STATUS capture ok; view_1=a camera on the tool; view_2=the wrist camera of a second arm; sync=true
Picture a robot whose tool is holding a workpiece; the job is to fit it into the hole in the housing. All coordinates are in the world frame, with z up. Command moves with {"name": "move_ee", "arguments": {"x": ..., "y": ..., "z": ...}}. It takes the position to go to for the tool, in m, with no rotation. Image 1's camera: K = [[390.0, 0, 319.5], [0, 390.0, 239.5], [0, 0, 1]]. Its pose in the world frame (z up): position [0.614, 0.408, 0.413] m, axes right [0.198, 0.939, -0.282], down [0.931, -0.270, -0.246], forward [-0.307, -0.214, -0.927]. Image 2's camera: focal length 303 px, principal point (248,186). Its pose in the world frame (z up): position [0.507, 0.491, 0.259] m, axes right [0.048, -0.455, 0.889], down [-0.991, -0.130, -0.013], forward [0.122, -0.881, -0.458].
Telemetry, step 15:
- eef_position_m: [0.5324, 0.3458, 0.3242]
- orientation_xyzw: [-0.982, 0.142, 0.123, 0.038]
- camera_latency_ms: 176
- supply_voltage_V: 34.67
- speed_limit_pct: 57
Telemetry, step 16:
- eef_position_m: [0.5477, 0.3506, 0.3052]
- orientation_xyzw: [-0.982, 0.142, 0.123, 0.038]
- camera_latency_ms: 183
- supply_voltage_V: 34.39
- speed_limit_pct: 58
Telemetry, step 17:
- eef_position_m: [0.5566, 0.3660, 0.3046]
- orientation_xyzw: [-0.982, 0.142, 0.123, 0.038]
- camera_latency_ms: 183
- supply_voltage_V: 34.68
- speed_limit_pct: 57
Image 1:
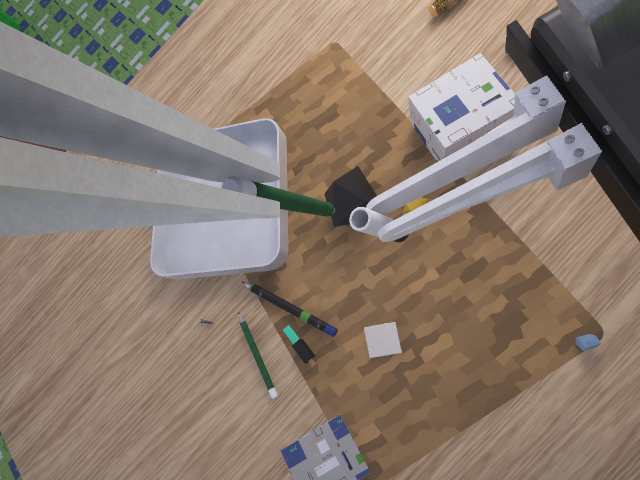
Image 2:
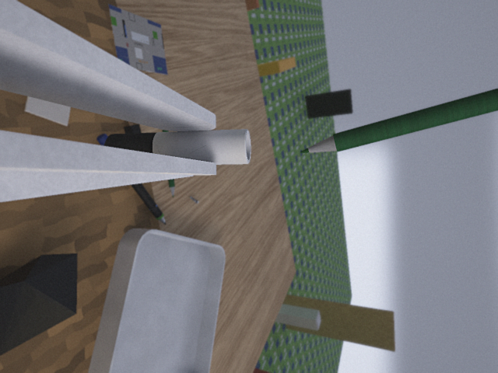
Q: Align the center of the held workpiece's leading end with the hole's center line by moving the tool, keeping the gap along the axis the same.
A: {"name": "move_ee", "arguments": {"x": 0.5587, "y": 0.3693, "z": 0.3056}}
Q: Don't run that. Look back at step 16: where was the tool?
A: [0.5477, 0.3506, 0.3052]
